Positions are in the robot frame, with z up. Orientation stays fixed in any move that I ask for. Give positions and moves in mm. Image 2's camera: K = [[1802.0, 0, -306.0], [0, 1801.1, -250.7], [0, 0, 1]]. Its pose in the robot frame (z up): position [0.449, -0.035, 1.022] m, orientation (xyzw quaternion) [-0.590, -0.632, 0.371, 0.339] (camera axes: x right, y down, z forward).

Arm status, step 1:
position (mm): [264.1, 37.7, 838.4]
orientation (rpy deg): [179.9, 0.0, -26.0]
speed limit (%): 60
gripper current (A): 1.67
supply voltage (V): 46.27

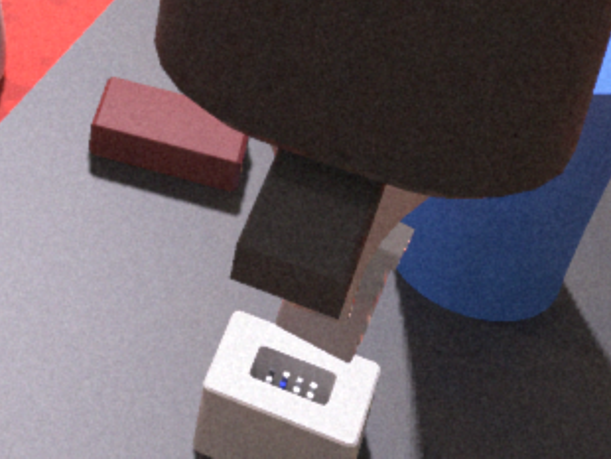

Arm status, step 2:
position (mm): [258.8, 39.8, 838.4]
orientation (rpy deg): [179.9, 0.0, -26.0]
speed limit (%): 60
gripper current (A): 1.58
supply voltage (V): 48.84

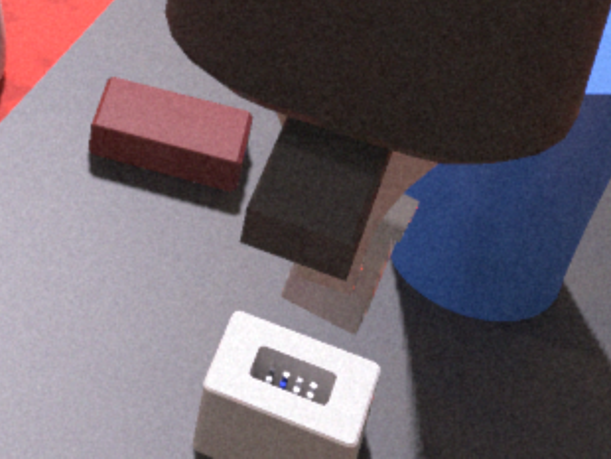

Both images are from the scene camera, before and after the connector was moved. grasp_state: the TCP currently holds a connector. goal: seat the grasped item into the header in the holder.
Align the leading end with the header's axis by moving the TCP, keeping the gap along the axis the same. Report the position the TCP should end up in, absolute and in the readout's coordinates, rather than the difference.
[258.0, 38.0, 838.4]
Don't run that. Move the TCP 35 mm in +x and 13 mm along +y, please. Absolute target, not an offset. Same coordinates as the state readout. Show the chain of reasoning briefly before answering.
Now at [258.8, 39.8, 838.4]
Move by [35.0, 13.0, 0.0]
x: 258.8 + 35.0 = 293.8
y: 39.8 + 13.0 = 52.8
z: 838.4 + 0.0 = 838.4
Answer: [293.8, 52.8, 838.4]
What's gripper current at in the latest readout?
1.58 A
